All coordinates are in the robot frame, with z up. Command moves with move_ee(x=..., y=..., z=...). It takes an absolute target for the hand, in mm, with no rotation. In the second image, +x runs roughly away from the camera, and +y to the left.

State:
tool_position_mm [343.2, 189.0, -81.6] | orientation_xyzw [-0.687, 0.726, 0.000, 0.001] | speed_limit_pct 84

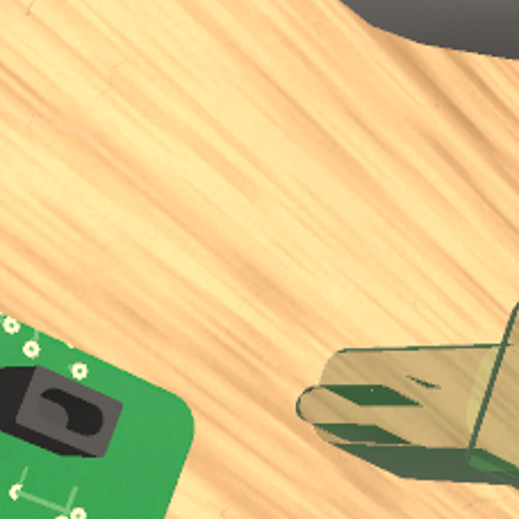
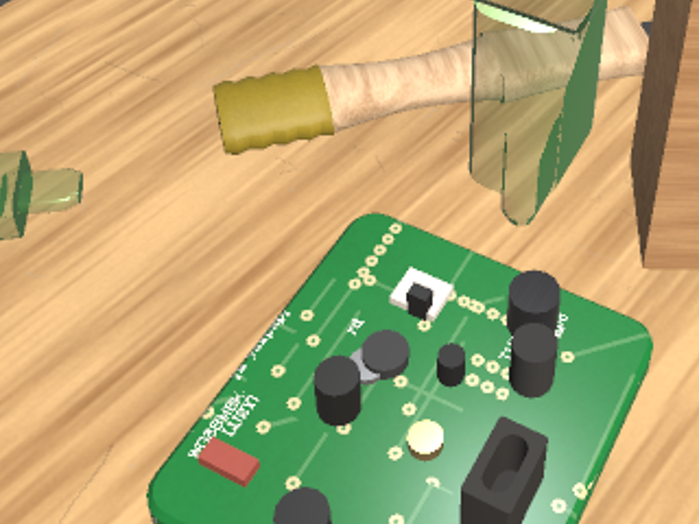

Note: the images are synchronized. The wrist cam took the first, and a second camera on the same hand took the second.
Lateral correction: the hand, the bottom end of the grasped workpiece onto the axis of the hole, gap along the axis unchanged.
move_ee(x=343.1, y=189.0, z=-81.6)
